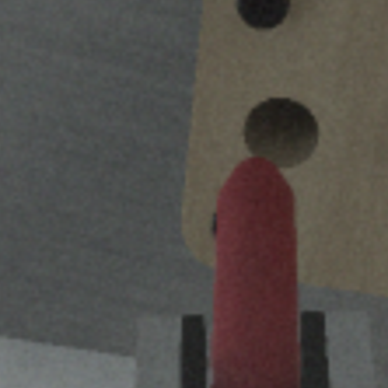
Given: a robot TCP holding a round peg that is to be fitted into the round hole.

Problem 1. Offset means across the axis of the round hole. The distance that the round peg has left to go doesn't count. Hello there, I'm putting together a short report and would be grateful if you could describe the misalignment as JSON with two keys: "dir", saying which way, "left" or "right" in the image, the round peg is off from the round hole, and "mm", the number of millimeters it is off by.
{"dir": "left", "mm": 1}
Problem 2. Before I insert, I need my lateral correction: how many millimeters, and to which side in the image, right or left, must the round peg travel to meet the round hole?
1 mm, right
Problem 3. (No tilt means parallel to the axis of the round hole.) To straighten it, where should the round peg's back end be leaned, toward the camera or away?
It should be leaned toward the camera.
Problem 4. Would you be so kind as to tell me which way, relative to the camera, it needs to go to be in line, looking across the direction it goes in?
Toward the camera
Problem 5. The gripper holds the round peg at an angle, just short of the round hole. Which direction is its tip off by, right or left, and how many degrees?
Left, 7.3 degrees
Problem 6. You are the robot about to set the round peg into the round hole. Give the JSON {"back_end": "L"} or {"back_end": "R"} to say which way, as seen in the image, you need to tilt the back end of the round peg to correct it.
{"back_end": "L"}
